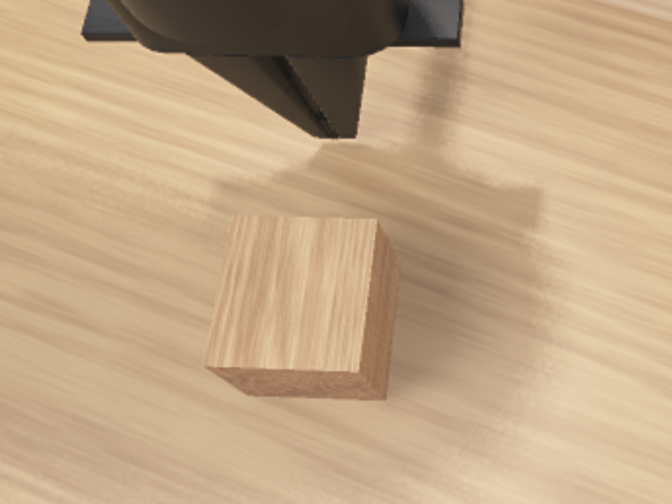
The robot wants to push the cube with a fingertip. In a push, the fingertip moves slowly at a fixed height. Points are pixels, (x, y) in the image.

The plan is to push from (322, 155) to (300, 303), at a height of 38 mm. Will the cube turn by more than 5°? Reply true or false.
false
